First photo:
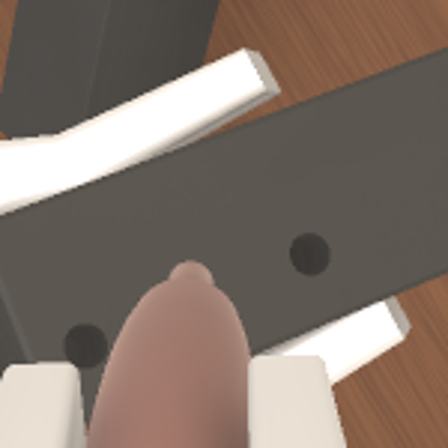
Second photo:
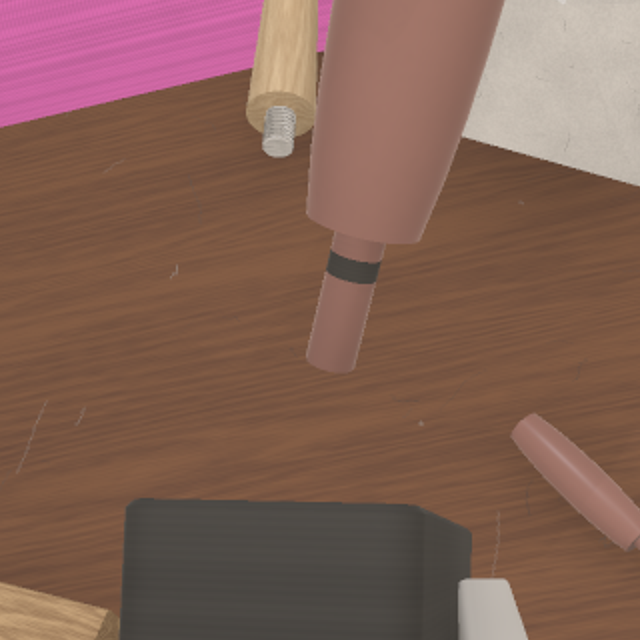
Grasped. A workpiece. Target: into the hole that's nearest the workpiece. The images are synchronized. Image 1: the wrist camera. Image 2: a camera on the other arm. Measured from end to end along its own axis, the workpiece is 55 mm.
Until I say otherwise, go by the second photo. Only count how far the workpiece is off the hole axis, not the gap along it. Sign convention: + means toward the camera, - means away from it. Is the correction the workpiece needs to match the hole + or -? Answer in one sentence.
The correction is +.
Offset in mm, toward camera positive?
-8.5 mm
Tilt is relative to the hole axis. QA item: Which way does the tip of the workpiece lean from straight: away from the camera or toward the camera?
The tip leans 30.2° away from the camera.
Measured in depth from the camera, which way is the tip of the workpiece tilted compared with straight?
Away from the camera
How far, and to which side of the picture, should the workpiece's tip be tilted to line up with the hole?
11.4° to the right
